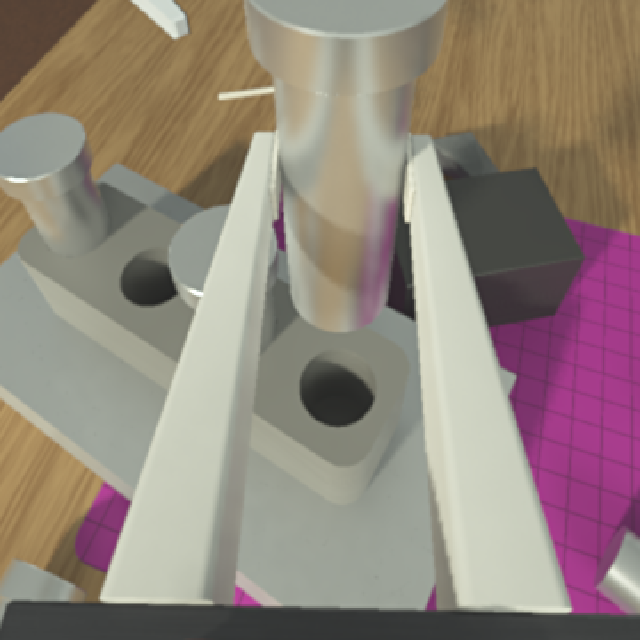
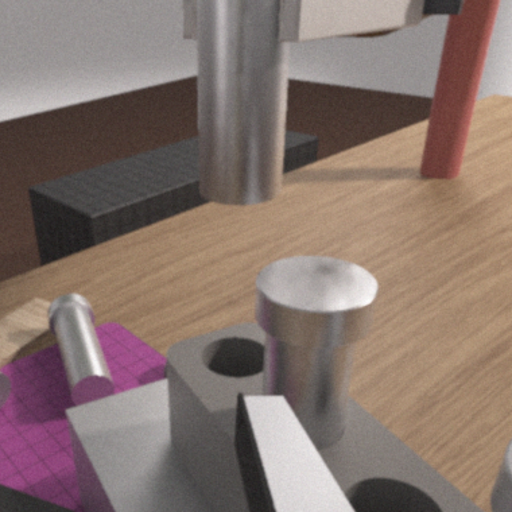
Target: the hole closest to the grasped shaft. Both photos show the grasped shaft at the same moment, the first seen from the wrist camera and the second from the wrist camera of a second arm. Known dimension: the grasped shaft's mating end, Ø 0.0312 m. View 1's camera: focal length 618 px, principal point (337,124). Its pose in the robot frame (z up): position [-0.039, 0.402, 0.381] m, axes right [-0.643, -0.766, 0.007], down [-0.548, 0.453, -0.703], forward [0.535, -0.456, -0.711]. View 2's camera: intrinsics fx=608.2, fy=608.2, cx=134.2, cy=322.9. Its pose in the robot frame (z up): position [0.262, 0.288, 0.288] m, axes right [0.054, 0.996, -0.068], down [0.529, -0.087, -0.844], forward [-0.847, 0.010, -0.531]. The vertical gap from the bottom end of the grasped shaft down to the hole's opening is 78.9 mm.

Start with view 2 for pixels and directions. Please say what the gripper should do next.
It's lined up and straight, so slide it straight in.
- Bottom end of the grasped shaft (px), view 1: (339,286)
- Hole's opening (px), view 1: (337,386)
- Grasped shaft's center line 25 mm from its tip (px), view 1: (340,241)
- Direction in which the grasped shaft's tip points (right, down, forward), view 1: [-0.01, 0.71, 0.71]
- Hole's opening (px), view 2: (236,356)
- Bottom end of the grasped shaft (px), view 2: (240,190)
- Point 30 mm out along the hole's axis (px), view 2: (237,299)
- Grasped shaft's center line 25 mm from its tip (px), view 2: (241,124)
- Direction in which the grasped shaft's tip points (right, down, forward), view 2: [0.07, 0.84, 0.53]
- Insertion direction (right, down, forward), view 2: [0.07, 0.84, 0.53]
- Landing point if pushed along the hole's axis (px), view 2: (235,356)
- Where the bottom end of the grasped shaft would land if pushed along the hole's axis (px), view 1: (337,385)
